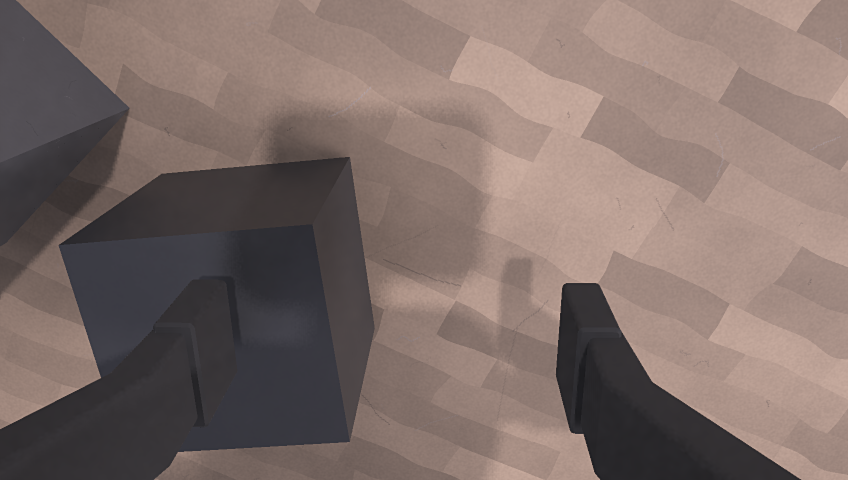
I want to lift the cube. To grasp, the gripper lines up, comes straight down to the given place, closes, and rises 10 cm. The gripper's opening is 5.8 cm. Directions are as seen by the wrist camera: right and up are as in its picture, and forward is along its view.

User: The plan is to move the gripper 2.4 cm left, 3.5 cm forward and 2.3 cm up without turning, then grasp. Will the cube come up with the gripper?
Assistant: No.

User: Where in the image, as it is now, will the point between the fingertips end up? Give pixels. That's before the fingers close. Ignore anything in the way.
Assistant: (294, 209)

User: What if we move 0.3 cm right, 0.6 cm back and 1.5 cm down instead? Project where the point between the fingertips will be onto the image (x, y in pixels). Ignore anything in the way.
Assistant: (412, 423)

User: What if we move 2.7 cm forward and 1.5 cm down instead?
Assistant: (399, 382)

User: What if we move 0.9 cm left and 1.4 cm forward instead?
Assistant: (353, 320)

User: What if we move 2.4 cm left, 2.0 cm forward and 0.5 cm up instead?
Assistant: (282, 293)
